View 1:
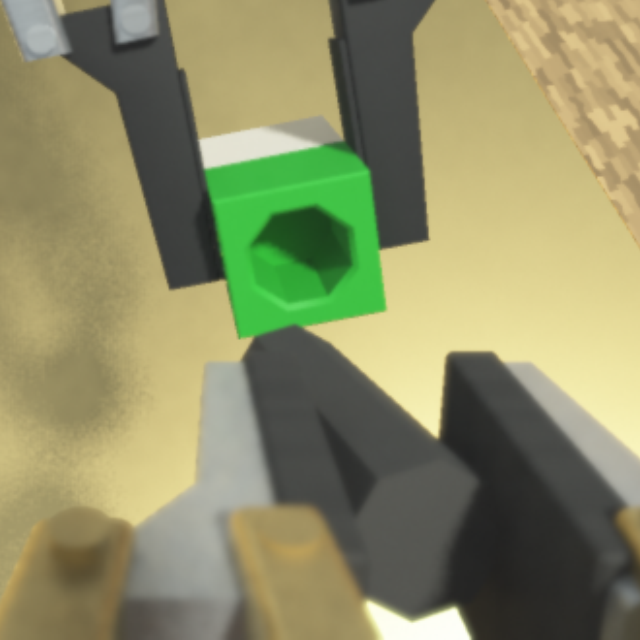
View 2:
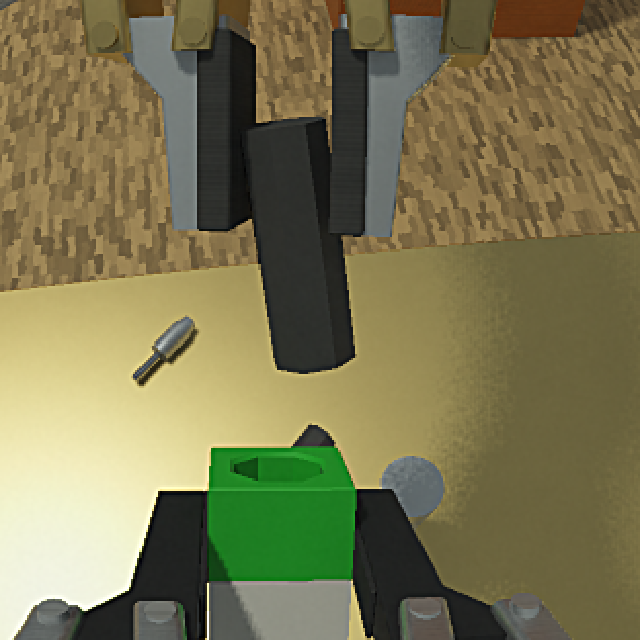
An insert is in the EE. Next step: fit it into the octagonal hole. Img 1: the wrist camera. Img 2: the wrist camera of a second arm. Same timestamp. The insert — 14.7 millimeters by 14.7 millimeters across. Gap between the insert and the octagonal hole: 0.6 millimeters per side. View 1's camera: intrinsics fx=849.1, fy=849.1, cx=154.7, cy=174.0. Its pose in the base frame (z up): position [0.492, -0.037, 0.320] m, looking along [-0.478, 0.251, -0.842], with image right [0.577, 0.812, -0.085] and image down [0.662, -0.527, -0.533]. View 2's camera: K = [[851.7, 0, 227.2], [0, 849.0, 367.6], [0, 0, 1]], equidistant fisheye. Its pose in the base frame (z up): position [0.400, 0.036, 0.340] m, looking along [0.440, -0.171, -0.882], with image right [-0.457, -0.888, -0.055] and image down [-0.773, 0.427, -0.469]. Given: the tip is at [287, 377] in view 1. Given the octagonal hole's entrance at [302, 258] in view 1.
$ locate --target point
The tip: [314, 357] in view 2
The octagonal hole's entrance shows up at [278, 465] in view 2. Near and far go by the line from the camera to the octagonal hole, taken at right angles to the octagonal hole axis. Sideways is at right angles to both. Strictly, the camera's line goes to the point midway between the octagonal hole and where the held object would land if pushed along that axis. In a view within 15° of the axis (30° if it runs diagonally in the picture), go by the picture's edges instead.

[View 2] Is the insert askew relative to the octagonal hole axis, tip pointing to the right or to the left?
right
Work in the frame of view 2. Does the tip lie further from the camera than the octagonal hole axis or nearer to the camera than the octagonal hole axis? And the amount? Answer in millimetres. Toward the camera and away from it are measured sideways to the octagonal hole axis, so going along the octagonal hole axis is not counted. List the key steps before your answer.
View 2: tip at [314, 357], octagonal hole at [278, 465]
View 1: tip at [287, 377], octagonal hole at [302, 258]
Let g be the gap along the axis, d the offset away from view 2's camera, and s the offset to the right in view 2
s ≈ 6.1 mm
In view 2 it looks 20.2 mm out along the axis: 0.95 g + 0.31 d - 0.01 s = 20.2
In view 1 it looks 14.5 mm out along the axis: 0.44 g + 0.85 d - 0.29 s = 14.5
Solving: g = 18.1 mm, d = 9.7 mm
=> 9.7 mm further
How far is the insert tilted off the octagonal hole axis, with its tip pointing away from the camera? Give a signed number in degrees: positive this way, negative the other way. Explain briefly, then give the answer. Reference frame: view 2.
If it were straight, the insert would be seen about 79° from end-on
It's seen about 69° from end-on
Its back end leans 79 - 69 = 10° nearer to the camera, so its tip points further from the camera
=> 10
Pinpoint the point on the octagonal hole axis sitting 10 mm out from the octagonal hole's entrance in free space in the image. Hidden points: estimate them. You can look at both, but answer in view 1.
[314, 285]
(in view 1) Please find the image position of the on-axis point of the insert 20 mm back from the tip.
[336, 435]
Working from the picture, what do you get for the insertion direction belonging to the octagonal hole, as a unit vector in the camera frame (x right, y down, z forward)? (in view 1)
[-0.02, -0.31, 0.95]
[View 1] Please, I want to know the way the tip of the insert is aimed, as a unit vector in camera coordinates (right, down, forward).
[-0.14, -0.11, 0.98]
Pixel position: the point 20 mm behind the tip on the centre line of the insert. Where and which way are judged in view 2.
[300, 254]
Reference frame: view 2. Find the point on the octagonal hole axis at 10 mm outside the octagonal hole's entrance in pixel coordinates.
[279, 411]
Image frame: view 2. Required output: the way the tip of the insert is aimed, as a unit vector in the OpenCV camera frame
[0.16, 0.92, 0.36]
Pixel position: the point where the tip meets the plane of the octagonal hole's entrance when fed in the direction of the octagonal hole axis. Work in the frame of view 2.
[311, 450]
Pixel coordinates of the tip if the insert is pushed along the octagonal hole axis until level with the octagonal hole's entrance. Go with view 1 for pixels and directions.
[268, 317]
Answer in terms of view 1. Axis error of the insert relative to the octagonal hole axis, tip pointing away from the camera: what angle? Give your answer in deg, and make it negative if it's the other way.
8
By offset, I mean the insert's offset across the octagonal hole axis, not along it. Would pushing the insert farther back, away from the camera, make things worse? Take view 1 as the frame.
Yes
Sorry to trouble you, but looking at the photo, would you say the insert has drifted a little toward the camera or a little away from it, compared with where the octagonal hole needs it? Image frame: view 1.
away
